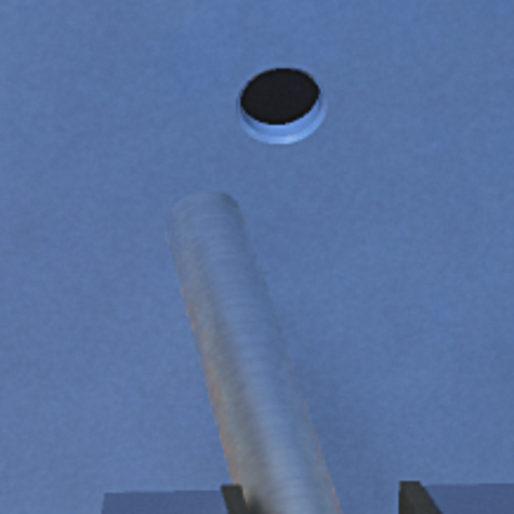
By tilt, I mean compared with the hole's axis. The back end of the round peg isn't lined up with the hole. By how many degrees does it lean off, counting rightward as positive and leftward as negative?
+6°
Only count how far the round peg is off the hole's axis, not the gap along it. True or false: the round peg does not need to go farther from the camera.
True
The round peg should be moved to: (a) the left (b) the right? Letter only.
b
